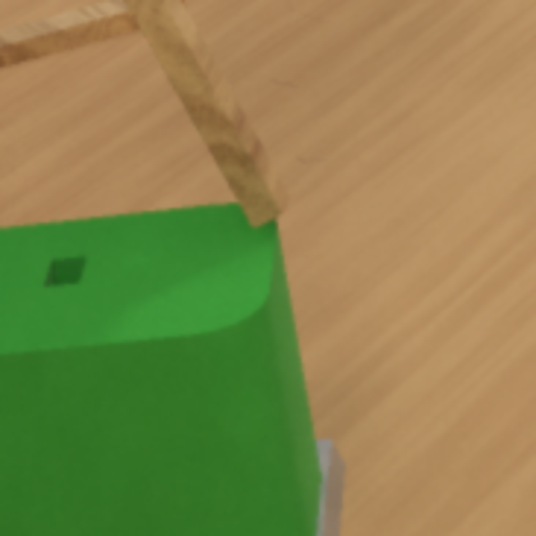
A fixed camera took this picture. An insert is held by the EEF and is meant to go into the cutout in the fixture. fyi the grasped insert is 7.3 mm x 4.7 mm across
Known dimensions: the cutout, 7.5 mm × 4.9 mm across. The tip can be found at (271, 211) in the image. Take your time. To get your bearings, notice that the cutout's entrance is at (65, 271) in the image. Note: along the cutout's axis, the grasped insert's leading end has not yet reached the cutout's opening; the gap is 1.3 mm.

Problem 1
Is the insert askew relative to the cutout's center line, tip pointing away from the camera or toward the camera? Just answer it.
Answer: Toward
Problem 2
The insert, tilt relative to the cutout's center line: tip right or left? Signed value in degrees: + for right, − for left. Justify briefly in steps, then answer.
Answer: Tip at (271, 211)
30 mm back along its center line: (160, 14)
If it were straight, that would be at (234, 0)
The difference has a component of 74.1 px left
At about 7.82 px/mm, that's 74.1 / 7.82 = 9.5 mm
Its back end leans asin(9.5 / 30) = 18° that way, so its tip points right
So: 18
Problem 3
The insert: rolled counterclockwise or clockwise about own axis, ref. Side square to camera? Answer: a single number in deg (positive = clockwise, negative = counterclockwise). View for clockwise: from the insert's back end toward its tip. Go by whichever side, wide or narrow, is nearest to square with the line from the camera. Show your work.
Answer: Across its tip, its midline runs from (256, 218) to (287, 203)
Square to the camera, that would run from (256, 220) to (287, 202)
So it's rolled about 17° clockwise
So: 17
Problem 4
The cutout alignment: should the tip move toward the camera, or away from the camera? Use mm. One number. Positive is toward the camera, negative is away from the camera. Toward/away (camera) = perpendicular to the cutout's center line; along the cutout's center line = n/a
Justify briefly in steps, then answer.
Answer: Tip at (271, 211), cutout at (65, 271)
Gap along the axis ≈ 1.3 mm
Pushed straight in, it lands at (273, 220)
Its miss has a component of 10.7 px away from the camera
Scale that way ≈ 3.36 px/mm
Offset = 10.7 / 3.36 = 3.2 mm
So: 3.2
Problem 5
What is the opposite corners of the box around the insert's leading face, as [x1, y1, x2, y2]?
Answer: [252, 194, 291, 228]
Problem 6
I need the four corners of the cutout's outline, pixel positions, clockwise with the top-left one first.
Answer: (51, 259), (87, 255), (80, 283), (43, 287)
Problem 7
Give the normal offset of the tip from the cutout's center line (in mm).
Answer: 28.1 mm
